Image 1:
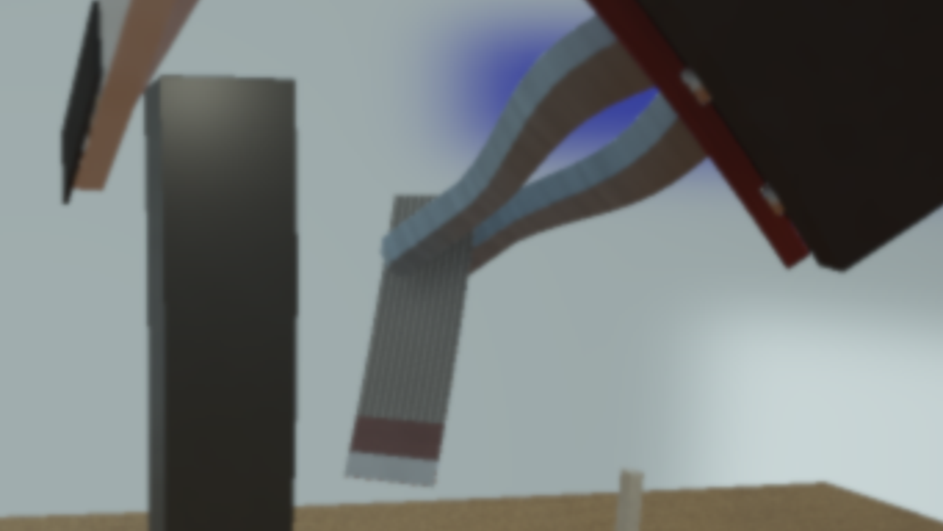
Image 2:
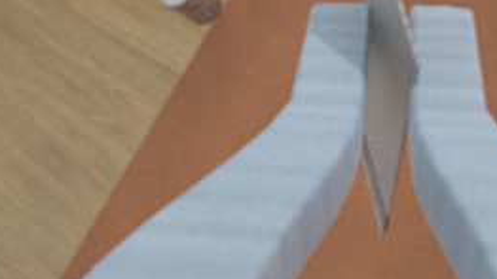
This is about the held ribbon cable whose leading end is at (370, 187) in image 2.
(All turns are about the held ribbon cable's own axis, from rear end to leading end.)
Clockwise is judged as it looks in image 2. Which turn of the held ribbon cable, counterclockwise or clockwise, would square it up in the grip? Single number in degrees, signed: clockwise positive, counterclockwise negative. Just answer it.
17

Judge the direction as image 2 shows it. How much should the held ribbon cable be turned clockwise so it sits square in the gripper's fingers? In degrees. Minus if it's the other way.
17

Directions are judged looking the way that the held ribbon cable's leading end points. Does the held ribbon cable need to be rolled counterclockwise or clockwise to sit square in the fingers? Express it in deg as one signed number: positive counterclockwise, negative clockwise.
-17
